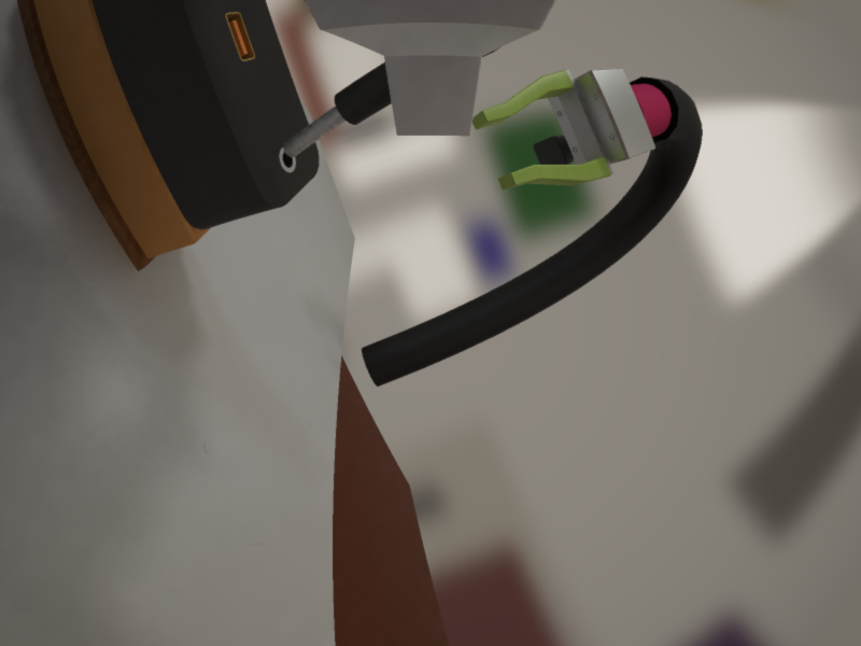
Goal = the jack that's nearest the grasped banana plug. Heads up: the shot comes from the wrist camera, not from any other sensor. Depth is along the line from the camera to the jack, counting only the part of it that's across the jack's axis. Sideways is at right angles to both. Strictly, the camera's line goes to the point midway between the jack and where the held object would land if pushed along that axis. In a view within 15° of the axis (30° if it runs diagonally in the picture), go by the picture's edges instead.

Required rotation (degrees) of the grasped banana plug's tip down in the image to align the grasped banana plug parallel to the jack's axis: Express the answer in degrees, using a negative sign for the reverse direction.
-16

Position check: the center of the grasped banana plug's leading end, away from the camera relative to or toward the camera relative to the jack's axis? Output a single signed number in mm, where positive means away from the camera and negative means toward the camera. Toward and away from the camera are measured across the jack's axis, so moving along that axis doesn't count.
-7.2

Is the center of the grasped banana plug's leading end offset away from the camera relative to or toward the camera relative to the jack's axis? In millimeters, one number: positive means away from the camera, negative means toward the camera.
-7.2

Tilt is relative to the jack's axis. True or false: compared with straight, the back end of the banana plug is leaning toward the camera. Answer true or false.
true
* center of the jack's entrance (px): [287, 159]
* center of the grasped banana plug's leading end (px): [288, 151]
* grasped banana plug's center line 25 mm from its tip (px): [374, 91]
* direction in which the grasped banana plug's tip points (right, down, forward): [-0.86, 0.25, 0.45]
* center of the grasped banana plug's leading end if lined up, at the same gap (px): [306, 153]
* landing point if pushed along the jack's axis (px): [269, 157]
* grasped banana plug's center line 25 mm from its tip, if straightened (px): [389, 122]
